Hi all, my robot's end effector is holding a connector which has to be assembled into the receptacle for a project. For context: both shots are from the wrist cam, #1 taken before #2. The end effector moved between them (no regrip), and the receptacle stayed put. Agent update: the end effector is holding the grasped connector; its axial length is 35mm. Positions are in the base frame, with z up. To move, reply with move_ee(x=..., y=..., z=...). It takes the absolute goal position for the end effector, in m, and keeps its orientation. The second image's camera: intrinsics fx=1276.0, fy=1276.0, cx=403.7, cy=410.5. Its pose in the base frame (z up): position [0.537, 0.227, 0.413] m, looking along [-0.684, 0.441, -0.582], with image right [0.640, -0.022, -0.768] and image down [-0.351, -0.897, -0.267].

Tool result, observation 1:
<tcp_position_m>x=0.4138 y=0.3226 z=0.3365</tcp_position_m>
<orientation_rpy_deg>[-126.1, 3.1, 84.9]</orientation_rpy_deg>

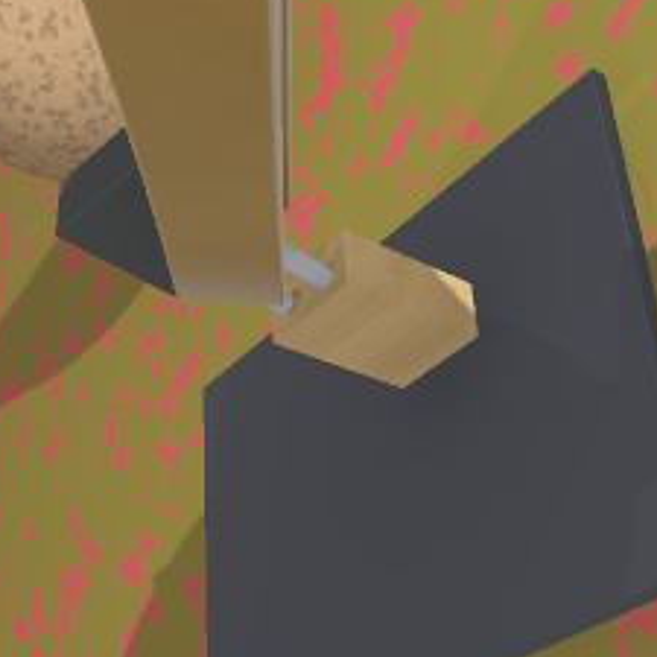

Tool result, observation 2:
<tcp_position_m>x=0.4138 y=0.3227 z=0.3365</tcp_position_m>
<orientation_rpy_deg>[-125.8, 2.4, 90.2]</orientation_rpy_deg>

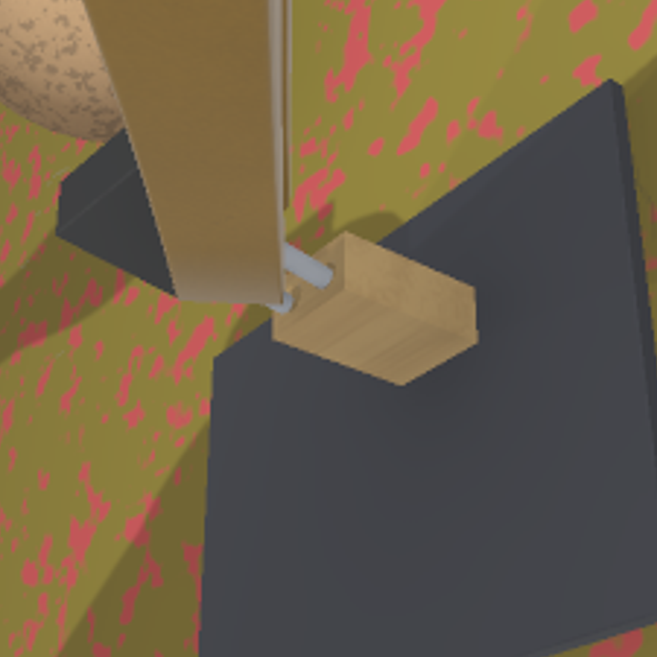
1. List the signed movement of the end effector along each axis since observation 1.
x=0.0000 y=0.0001 z=0.0000
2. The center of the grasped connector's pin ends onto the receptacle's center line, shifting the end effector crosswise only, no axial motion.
move_ee(x=0.4133, y=0.3242, z=0.3365)
